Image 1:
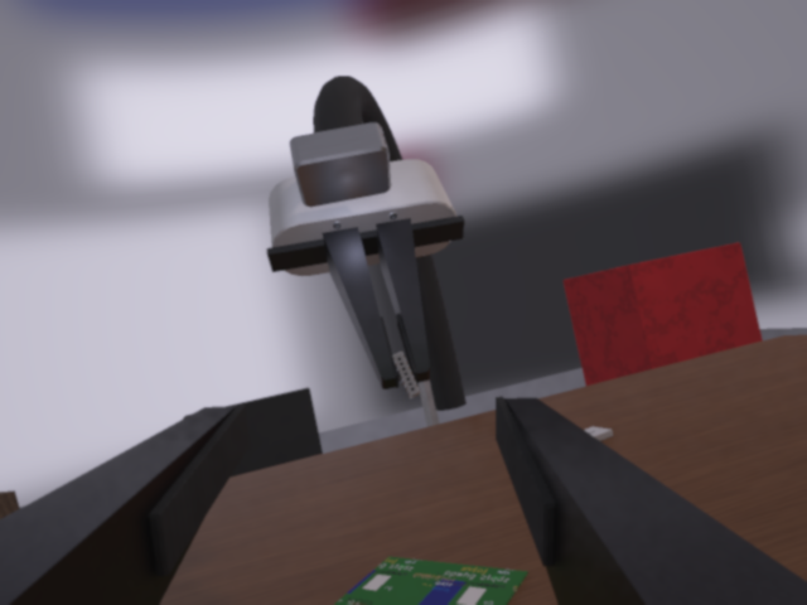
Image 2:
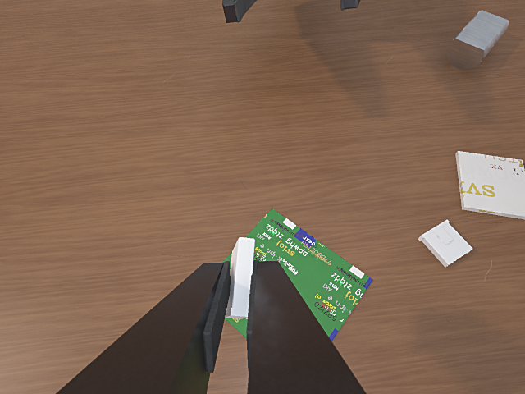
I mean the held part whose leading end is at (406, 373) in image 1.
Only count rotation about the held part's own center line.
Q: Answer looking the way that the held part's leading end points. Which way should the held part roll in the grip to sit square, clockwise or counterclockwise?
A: counterclockwise
